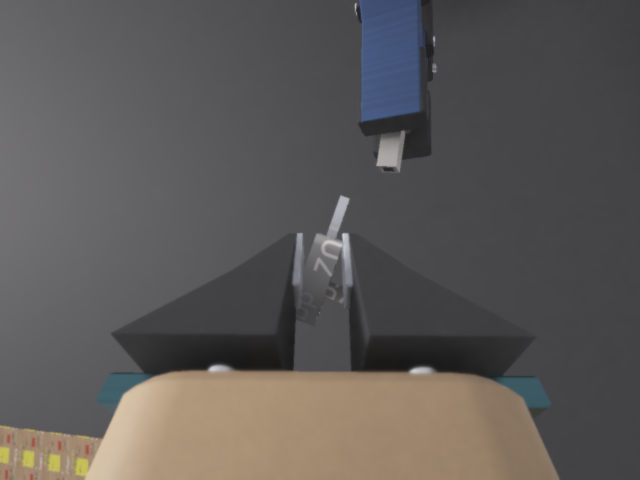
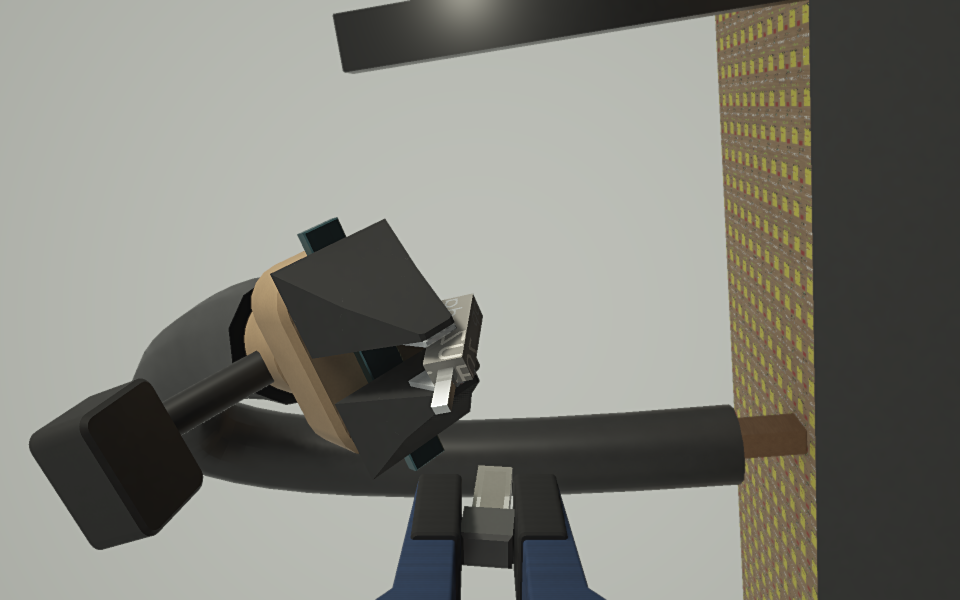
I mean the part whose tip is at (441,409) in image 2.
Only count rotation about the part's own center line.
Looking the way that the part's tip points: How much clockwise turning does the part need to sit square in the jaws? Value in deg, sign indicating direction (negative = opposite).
+6
